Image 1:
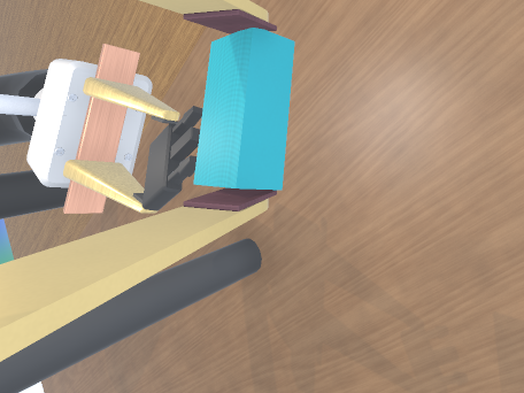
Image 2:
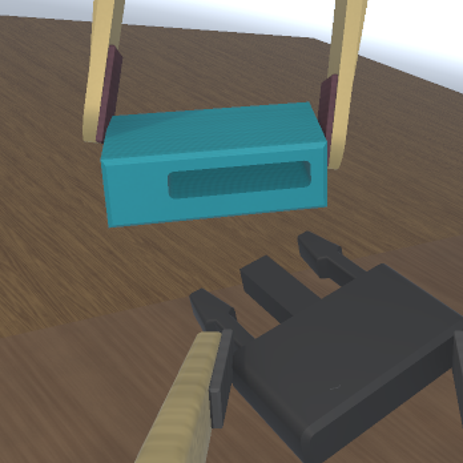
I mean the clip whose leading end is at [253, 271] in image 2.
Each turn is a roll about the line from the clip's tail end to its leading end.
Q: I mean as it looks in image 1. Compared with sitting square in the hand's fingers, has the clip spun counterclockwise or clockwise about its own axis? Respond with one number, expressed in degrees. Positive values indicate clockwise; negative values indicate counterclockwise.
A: +9
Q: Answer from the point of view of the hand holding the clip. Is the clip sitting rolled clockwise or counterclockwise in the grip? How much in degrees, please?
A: 9° counterclockwise
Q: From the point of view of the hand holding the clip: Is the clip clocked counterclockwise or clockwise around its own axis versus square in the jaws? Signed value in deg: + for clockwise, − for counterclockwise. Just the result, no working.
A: -9
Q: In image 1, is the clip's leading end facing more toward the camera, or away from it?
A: Toward
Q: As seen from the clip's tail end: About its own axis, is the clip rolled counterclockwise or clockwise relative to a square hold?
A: Counterclockwise
